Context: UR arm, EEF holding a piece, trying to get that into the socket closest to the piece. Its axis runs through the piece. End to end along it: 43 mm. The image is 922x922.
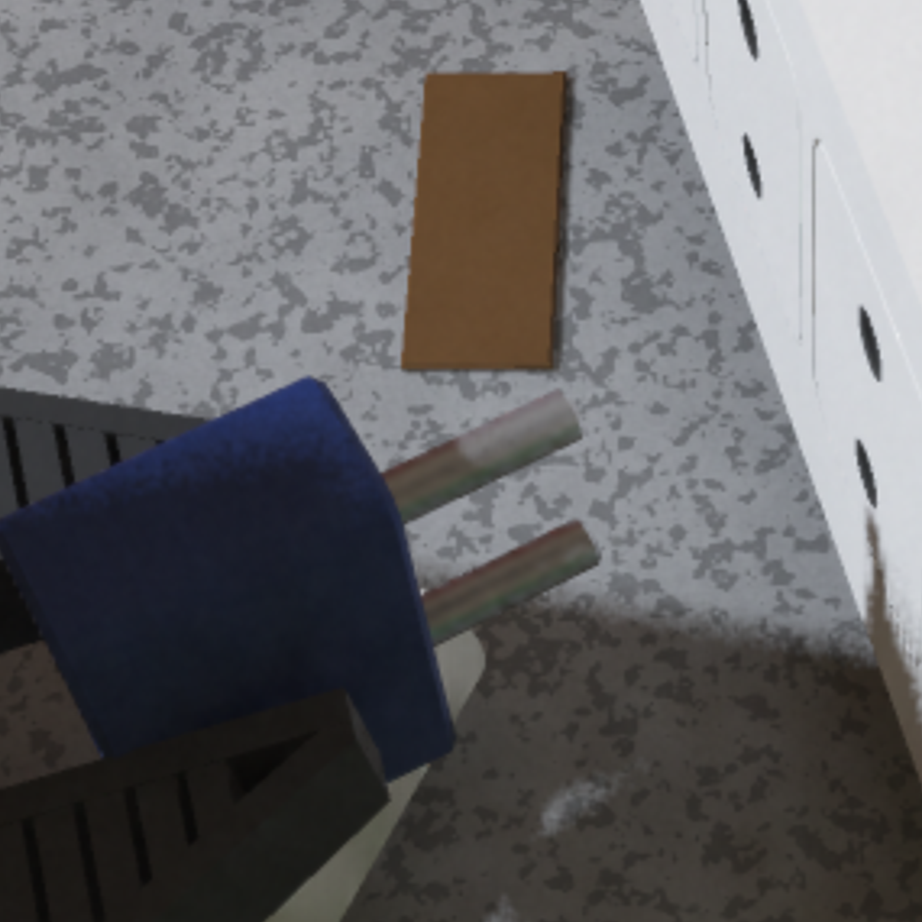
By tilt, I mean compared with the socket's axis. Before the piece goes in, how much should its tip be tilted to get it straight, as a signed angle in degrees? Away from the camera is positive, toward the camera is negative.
-7.4°
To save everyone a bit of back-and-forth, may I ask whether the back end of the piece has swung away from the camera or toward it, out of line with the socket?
Toward
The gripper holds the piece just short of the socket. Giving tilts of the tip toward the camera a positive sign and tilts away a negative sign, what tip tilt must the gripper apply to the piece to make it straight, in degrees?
+7.4°
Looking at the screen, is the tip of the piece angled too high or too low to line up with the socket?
Too high
